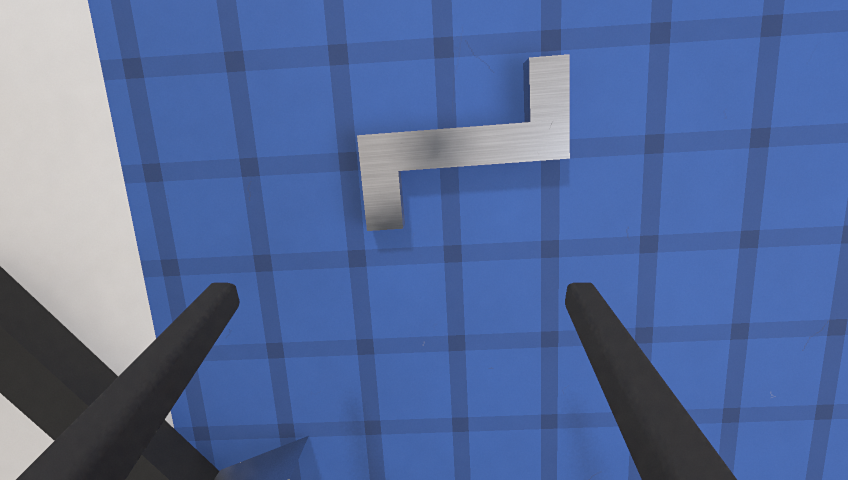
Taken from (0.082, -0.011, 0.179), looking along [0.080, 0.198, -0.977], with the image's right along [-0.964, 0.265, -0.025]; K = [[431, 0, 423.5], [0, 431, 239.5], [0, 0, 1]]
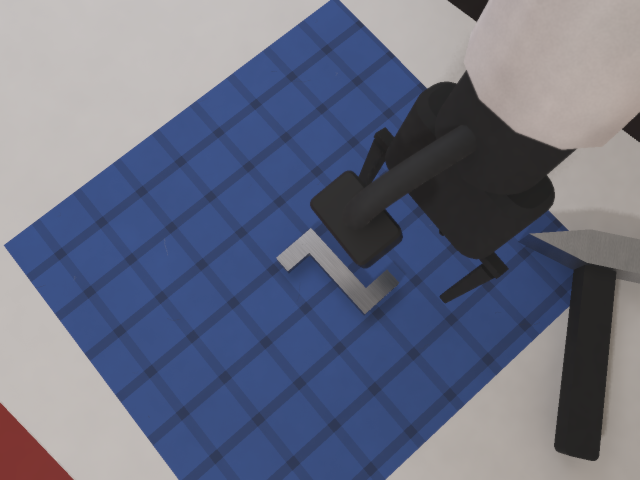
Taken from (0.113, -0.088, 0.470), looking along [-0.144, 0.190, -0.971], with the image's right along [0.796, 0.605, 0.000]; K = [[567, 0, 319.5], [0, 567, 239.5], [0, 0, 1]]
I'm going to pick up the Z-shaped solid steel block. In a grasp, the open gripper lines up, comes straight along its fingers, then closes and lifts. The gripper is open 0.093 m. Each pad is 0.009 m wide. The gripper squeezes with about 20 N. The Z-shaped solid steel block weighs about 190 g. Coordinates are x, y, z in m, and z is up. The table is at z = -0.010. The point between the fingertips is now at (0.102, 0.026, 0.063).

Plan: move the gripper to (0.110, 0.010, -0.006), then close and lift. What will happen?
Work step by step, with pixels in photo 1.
Open fingertips: (280, 213) and (494, 212)
Their height above the table: 0.004 m
Way in: clear.
The fingers overlap it by 0.009 m from their tips.
Width at the pads: 0.015 m
Once gripped, the pads press on it head-on.
Weight: about 190 g
Center of mass: (462, 146)
The pads can hold that.
Answer: It's held firmly, and lifts cleanly.
